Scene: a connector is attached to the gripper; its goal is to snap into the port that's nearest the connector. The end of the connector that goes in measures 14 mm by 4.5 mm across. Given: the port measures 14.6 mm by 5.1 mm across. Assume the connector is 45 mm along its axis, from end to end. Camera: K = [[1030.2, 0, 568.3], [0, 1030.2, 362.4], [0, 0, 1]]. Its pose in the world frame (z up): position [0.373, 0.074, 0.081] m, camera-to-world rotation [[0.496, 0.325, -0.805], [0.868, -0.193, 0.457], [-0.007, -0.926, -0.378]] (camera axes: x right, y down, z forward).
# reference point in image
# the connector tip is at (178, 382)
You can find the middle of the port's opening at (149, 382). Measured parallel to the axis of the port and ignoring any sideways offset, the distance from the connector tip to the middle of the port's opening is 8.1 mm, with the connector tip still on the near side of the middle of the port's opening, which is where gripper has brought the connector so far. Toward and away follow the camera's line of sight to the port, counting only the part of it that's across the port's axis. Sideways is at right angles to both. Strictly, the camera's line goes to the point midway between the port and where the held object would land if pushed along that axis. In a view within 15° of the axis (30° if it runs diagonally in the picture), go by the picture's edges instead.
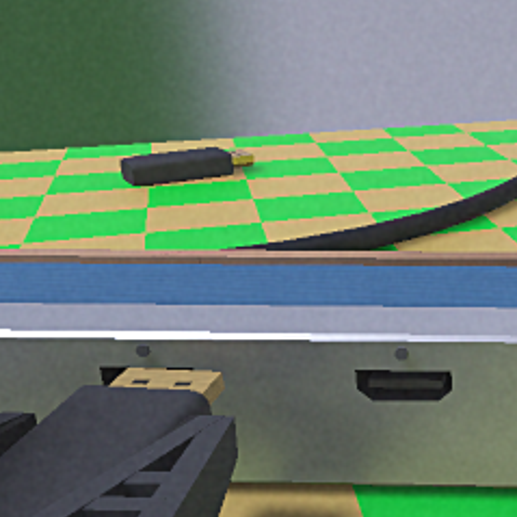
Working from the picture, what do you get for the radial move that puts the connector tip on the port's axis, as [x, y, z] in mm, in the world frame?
[-4.5, -7.1, -3.6]
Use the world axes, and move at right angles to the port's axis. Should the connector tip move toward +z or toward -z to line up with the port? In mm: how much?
3.6 mm -z
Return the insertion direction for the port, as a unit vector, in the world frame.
[-0.84, 0.54, 0.00]
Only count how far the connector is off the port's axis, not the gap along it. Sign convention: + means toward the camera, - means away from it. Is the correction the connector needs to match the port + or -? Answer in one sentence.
The correction is -.
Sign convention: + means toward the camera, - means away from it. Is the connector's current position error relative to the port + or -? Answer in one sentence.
The error is +.
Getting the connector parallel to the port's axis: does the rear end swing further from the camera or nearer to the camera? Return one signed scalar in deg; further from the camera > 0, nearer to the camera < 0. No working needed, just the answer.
-6
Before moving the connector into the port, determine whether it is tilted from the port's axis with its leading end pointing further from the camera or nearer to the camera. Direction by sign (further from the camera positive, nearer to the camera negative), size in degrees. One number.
-6
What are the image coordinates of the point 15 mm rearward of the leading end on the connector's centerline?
(126, 436)
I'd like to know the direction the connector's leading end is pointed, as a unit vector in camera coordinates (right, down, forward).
[0.12, -0.45, 0.88]
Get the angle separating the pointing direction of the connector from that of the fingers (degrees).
13
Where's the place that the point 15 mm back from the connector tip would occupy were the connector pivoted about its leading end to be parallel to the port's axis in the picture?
(132, 428)
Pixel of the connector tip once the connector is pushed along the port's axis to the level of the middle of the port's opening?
(199, 361)
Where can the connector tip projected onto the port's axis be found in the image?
(125, 404)
